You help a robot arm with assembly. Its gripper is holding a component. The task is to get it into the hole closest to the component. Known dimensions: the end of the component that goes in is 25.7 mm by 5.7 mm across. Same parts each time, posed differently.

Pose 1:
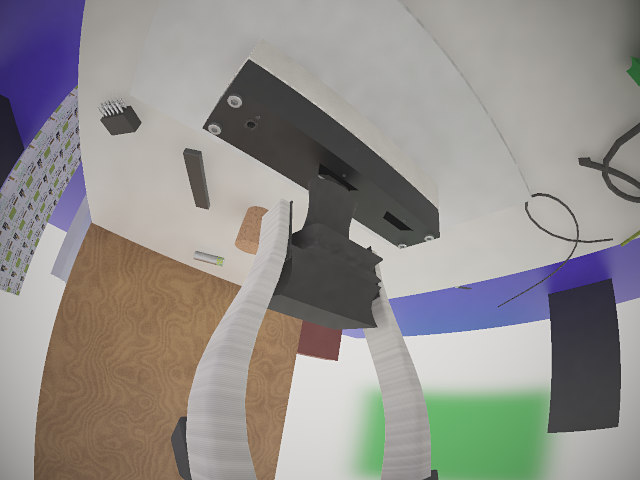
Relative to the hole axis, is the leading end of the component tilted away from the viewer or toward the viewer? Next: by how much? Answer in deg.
0 deg
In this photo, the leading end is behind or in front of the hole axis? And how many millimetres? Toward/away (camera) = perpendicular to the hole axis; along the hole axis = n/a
0.0 mm
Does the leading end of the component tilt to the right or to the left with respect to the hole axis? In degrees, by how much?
0 deg
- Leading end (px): (335, 182)
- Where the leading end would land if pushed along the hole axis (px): (335, 179)
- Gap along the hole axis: 1.5 mm

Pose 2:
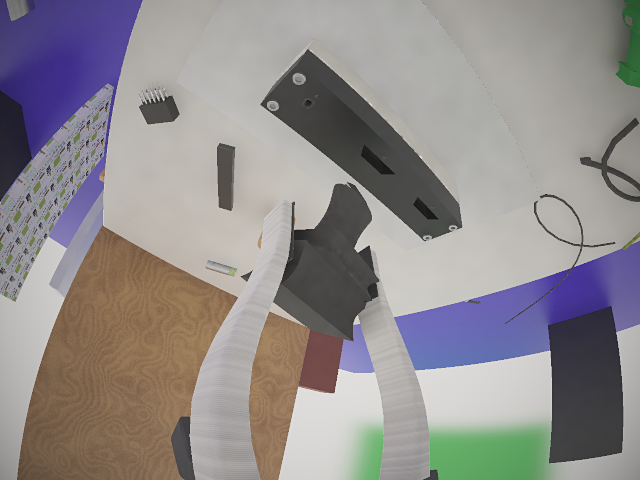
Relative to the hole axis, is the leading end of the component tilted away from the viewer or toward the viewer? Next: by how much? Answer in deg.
Toward, 3 deg
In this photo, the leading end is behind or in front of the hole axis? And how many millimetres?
Behind, 1.8 mm
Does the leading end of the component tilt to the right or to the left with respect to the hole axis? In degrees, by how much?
Right, 15 deg
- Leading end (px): (358, 193)
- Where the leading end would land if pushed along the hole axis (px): (362, 163)
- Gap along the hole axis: 24.5 mm

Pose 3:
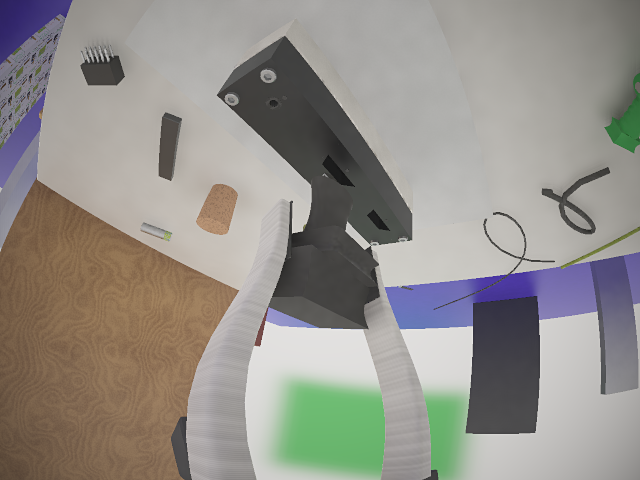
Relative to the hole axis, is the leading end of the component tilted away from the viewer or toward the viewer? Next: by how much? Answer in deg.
0 deg
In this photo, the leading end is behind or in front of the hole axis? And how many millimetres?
In front, 0.3 mm
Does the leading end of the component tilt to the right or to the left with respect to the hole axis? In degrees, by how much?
0 deg
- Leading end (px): (334, 181)
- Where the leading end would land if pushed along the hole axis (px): (336, 172)
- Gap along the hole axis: 6.0 mm

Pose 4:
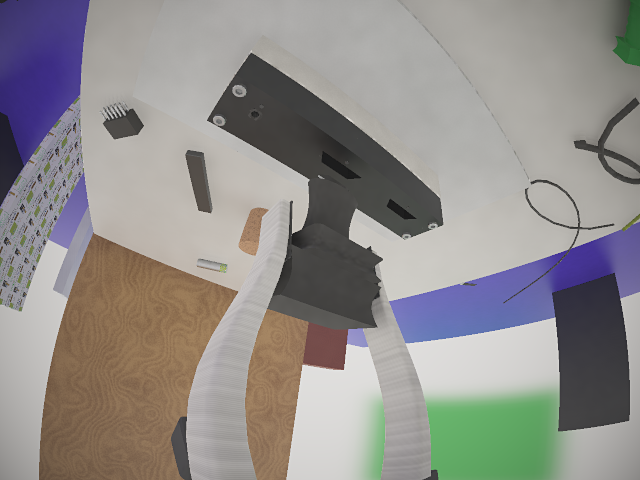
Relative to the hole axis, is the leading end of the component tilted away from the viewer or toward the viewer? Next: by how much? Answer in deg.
Toward, 2 deg
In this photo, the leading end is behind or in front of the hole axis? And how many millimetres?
Behind, 1.8 mm
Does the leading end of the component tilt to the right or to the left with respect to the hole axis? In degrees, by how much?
Right, 2 deg
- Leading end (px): (335, 182)
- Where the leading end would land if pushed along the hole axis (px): (337, 169)
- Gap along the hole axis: 8.5 mm

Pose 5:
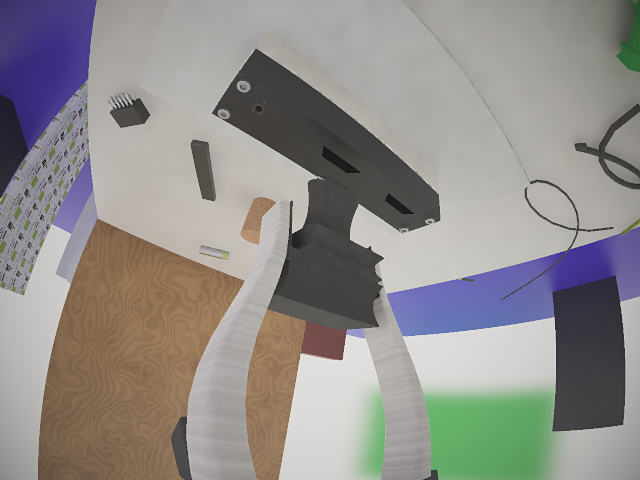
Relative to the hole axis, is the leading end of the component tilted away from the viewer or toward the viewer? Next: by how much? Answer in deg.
0 deg
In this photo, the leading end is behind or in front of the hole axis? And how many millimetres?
0.0 mm
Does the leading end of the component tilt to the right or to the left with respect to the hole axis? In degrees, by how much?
0 deg
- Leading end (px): (335, 182)
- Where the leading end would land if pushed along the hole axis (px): (339, 162)
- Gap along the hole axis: 14.1 mm

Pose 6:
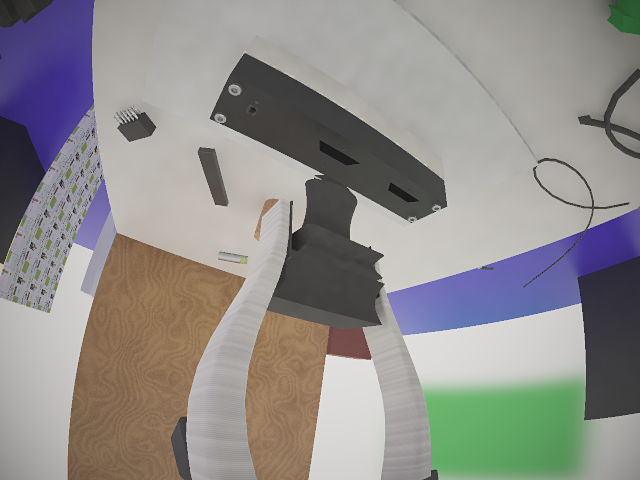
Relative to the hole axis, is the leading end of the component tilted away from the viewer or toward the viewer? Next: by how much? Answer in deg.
0 deg
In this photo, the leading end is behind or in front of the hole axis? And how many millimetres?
Behind, 0.1 mm
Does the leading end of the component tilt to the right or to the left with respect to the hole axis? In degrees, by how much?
0 deg
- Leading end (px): (333, 181)
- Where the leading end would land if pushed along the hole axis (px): (337, 155)
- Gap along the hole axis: 18.4 mm

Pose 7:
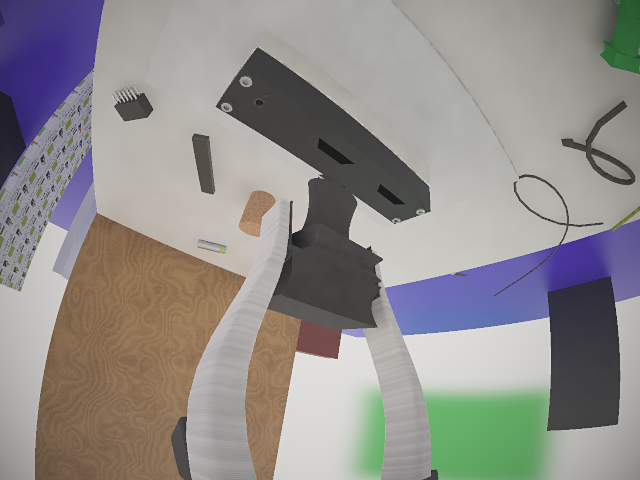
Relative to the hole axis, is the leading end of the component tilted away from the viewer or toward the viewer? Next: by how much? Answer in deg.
0 deg
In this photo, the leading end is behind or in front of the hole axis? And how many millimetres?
In front, 5.6 mm
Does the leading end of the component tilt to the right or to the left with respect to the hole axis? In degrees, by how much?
0 deg
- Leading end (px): (335, 182)
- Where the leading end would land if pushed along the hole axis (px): (341, 148)
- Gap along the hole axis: 24.7 mm

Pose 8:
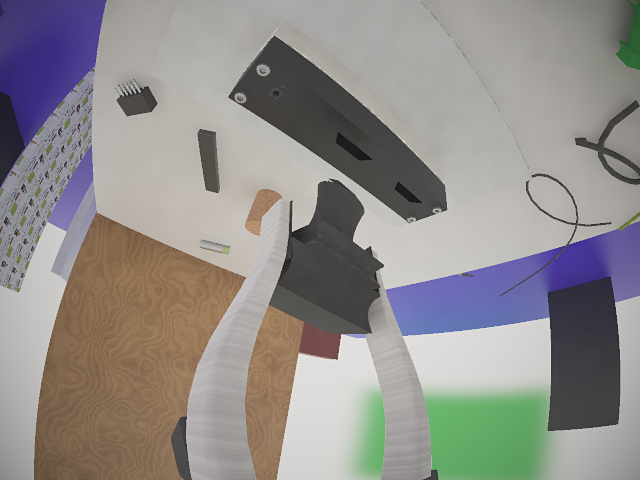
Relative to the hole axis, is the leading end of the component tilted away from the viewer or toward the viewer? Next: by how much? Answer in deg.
Away, 4 deg
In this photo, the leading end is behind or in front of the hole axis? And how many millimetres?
Behind, 6.2 mm
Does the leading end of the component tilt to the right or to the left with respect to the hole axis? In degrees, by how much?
Right, 6 deg
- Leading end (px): (345, 188)
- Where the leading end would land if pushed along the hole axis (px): (349, 156)
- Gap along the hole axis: 23.2 mm
